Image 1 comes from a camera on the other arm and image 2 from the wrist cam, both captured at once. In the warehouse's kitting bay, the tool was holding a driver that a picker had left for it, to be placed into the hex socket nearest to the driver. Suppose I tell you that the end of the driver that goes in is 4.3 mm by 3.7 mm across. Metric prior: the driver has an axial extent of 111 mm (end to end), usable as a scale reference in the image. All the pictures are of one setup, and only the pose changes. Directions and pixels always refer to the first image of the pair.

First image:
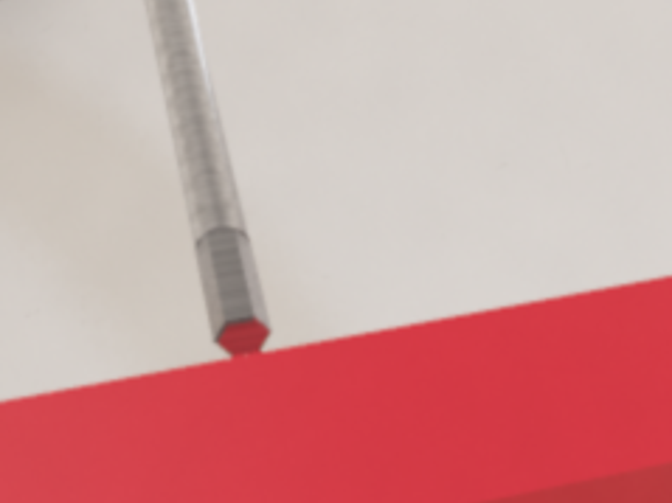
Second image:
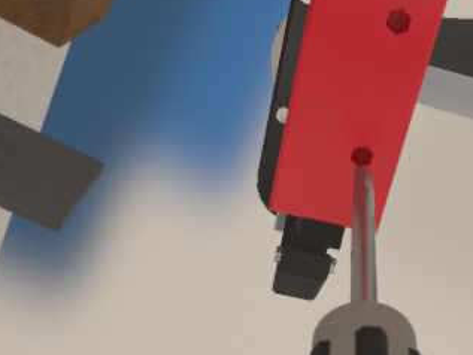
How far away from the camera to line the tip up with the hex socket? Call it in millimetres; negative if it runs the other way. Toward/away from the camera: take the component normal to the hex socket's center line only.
+0.1
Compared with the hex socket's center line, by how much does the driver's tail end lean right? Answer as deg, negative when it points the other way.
0
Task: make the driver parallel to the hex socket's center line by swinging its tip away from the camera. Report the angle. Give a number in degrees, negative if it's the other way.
0
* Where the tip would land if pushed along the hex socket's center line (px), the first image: (263, 425)
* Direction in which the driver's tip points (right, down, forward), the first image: [0.25, 0.73, -0.64]

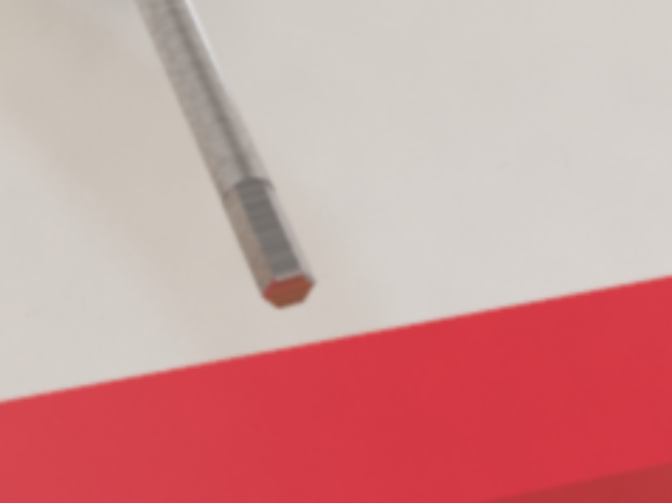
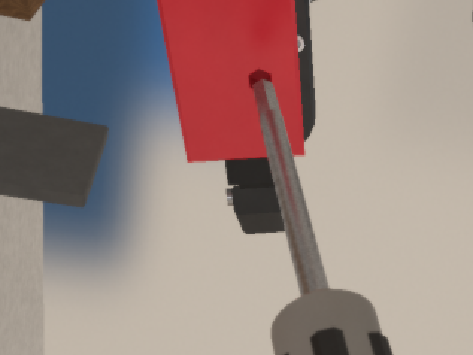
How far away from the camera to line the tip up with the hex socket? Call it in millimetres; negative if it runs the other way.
+0.4
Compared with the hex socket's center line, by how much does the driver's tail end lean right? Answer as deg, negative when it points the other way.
-7
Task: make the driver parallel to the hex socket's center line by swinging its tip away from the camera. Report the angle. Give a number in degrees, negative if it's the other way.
-7
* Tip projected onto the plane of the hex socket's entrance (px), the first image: (321, 407)
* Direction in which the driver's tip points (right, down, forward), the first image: [0.38, 0.77, -0.52]

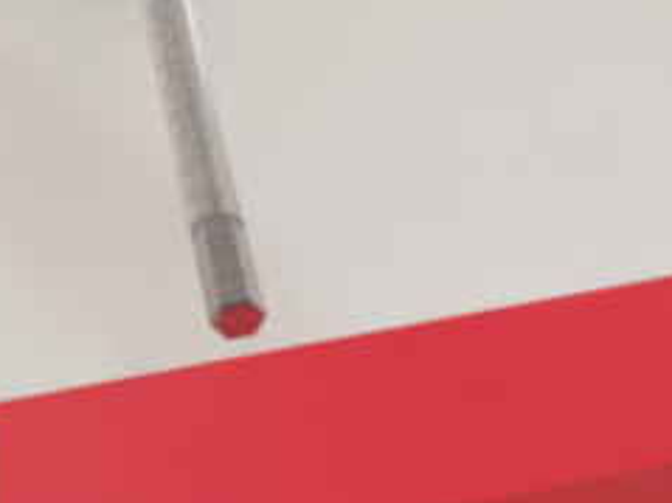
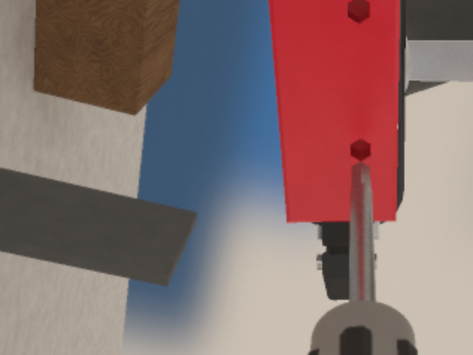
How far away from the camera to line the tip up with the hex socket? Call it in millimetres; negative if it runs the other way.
0.0
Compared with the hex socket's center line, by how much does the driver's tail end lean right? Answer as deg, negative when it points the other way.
0
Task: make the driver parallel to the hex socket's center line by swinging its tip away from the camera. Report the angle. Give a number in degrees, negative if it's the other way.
0
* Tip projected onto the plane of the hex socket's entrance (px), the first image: (262, 426)
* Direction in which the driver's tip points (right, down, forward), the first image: [0.26, 0.73, -0.63]
